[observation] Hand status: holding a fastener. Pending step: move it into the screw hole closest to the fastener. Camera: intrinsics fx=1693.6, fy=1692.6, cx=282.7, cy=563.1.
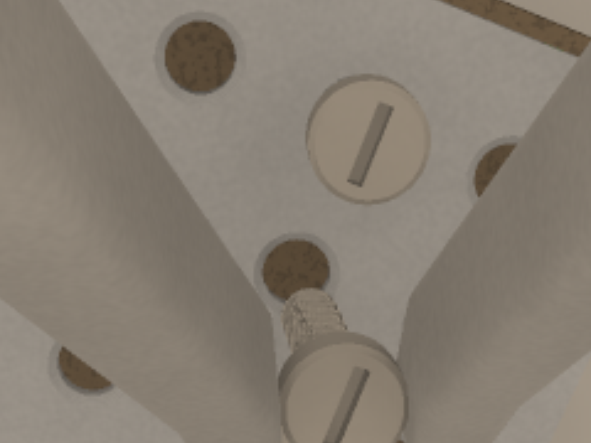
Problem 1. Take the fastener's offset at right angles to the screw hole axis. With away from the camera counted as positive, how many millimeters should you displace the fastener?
-3.9 mm
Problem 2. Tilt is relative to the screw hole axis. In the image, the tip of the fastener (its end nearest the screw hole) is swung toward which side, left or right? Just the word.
left
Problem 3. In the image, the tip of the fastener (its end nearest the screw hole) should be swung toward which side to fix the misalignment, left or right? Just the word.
right
